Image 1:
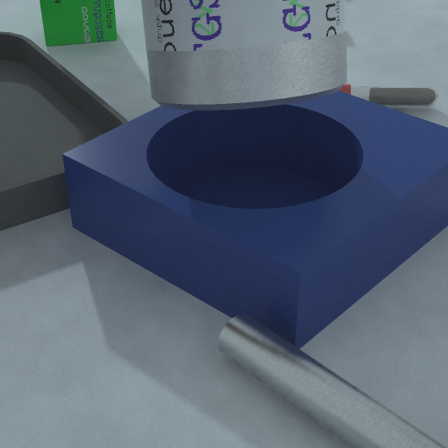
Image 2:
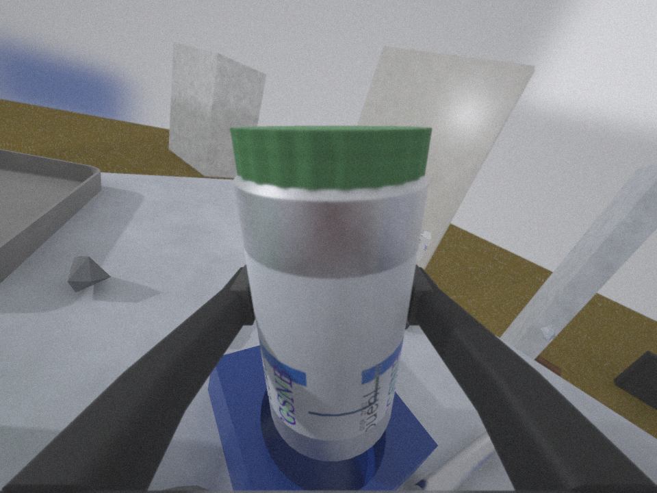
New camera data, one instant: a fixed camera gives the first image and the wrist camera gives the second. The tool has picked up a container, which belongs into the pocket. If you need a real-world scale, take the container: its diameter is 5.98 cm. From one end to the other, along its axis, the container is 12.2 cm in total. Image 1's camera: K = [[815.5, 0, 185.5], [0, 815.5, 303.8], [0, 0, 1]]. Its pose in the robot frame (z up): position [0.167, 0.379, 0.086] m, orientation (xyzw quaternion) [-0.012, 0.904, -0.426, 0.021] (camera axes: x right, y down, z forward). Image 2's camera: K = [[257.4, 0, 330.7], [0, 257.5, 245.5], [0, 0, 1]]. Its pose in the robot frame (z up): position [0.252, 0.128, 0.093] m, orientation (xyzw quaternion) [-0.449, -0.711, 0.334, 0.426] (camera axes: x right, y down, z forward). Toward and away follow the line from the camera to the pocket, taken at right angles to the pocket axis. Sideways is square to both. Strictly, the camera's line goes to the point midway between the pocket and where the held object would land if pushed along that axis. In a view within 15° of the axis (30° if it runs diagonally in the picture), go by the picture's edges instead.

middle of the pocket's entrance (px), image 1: (253, 149)
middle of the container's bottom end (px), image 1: (248, 93)
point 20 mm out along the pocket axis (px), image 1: (255, 91)
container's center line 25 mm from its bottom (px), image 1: (243, 8)
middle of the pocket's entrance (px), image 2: (325, 412)
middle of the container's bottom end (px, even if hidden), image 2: (331, 393)
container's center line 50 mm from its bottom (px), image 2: (331, 315)
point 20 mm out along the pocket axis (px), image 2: (337, 389)
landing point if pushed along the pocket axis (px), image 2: (320, 414)
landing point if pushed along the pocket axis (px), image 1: (247, 146)

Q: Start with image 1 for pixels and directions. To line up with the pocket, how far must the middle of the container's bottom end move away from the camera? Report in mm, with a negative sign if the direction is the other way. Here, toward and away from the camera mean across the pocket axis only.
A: -2

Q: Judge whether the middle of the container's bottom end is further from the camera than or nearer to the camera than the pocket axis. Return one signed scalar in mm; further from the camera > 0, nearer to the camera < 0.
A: 2

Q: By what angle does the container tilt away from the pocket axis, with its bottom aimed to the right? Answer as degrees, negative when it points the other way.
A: 5

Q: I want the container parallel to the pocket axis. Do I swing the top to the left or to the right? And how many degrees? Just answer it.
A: right, 5°

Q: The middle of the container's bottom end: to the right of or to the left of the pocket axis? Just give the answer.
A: left

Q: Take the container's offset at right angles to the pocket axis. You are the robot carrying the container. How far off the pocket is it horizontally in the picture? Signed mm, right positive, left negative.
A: -2 mm

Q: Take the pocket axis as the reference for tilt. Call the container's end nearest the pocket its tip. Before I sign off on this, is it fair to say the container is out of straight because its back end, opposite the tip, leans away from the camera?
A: Yes
